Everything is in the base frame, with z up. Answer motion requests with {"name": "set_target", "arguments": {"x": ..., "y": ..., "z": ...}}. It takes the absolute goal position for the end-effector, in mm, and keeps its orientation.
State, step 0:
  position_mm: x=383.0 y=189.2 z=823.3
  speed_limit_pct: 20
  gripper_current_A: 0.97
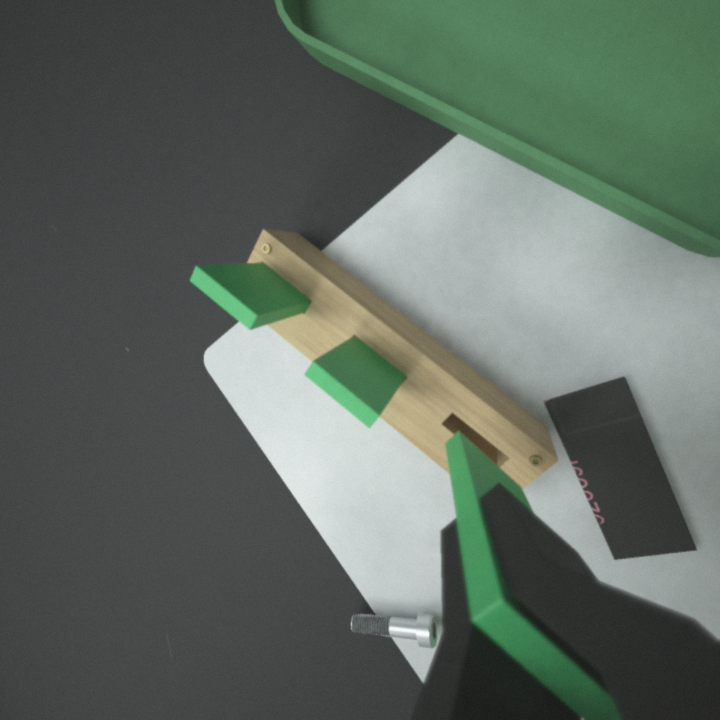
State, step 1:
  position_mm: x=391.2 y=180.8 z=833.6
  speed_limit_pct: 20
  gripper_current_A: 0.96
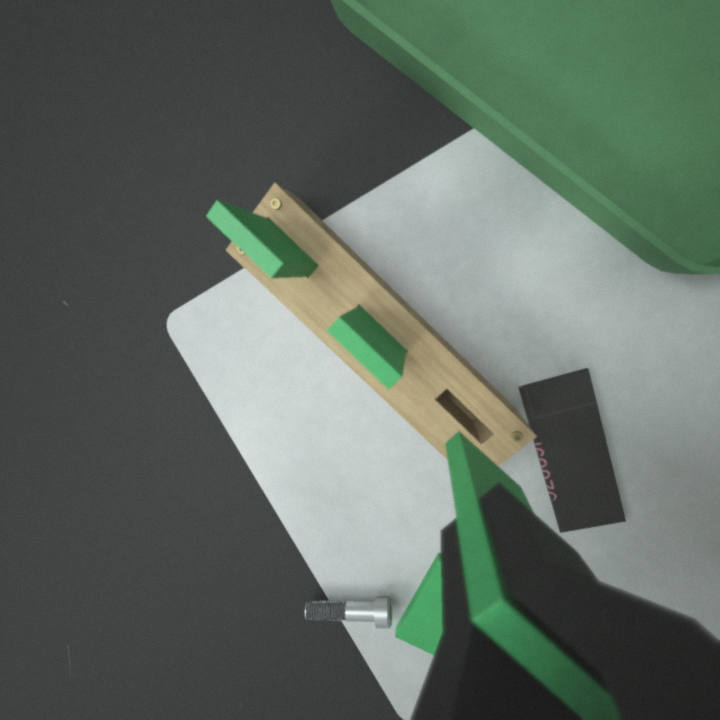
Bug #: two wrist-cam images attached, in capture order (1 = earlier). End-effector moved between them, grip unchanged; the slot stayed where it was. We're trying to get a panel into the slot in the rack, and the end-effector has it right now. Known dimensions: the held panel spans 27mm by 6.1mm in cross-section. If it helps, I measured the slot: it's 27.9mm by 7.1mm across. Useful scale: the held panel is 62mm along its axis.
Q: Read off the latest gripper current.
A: 0.96 A

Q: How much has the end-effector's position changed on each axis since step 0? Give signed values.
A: x=8.2 y=-8.4 z=10.3

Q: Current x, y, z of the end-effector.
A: x=391.2 y=180.8 z=833.6
